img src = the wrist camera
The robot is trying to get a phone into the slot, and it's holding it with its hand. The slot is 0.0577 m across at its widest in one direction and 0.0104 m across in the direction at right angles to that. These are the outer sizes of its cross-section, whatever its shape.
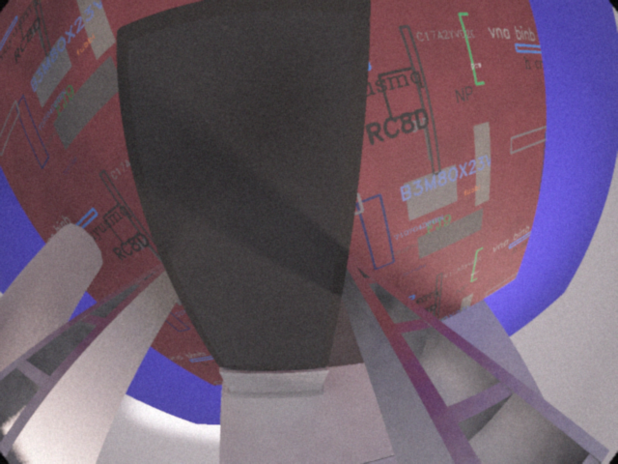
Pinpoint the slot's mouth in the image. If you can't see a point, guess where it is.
(273, 362)

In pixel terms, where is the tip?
(272, 363)

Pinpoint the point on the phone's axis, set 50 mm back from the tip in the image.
(259, 302)

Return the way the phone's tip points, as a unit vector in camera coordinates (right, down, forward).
[-0.02, 0.83, 0.55]

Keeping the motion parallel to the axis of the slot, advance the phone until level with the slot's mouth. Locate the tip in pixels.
(273, 372)

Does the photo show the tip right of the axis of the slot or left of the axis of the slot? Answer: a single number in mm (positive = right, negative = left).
-0.5

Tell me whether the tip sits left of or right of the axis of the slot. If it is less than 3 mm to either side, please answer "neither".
neither

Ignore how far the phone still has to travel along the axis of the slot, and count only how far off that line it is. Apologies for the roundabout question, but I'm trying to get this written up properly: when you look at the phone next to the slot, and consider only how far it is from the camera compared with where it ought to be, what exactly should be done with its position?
Move it farther from the camera

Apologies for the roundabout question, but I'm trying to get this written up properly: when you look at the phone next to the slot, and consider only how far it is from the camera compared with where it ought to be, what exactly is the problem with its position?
It's too close to the camera

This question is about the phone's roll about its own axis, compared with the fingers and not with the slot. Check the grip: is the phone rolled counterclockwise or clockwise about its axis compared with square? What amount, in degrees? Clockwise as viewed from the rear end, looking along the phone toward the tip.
0°

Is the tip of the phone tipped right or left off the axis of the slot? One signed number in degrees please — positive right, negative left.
4

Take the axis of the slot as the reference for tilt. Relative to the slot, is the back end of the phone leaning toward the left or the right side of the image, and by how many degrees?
Toward the left side, 4 degrees

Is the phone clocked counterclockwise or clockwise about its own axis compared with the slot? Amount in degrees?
Clockwise, 2°

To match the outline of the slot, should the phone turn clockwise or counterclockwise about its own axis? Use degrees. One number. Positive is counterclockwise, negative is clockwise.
2
